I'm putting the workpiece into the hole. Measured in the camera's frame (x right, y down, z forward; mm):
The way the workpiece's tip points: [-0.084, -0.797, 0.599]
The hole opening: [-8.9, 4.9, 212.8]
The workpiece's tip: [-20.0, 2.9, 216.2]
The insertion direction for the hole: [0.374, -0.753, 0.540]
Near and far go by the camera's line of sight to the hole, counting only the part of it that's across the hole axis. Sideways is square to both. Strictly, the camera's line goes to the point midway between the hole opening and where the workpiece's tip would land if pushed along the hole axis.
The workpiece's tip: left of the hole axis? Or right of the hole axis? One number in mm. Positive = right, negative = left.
-10.5

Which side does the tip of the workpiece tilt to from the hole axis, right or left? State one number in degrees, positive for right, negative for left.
-25

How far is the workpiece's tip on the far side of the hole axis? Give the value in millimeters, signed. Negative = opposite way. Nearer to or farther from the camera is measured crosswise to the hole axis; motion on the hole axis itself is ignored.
5.2

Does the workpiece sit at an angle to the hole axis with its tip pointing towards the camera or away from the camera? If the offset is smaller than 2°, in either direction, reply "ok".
away
